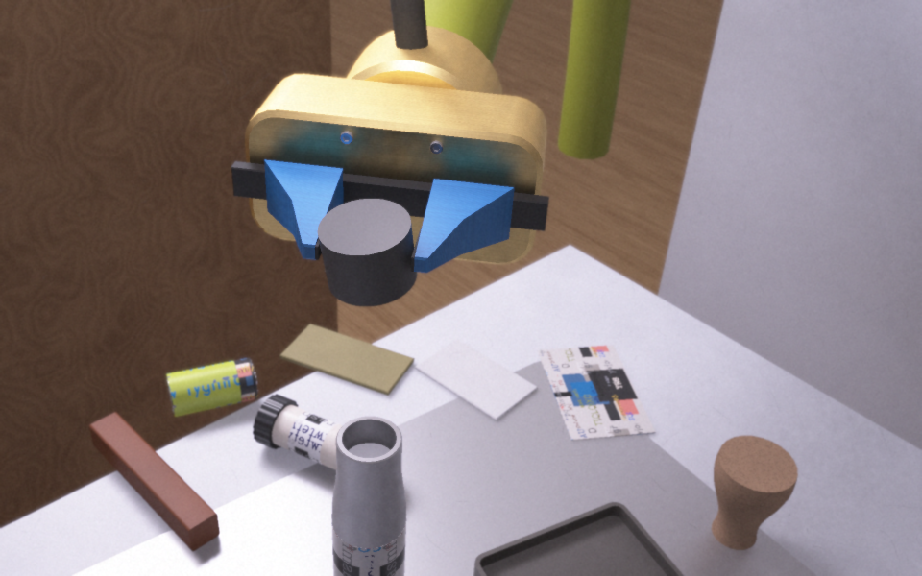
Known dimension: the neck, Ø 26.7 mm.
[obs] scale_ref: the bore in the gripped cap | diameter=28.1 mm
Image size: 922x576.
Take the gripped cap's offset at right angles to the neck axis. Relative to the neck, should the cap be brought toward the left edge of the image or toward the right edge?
It should be brought toward the left edge.
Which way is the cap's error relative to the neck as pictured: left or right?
Right
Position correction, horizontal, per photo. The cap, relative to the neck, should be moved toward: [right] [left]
Left
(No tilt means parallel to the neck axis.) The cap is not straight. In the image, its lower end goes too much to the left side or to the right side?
right
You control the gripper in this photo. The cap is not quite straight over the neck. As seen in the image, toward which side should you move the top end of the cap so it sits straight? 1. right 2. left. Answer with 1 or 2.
1
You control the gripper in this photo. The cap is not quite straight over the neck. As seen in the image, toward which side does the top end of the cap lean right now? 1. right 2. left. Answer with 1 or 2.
2
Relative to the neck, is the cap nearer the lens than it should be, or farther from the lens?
Farther
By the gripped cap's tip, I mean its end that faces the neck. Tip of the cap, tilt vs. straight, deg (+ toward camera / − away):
-5°
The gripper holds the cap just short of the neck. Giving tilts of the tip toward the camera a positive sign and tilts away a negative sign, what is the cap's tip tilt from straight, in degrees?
-5°
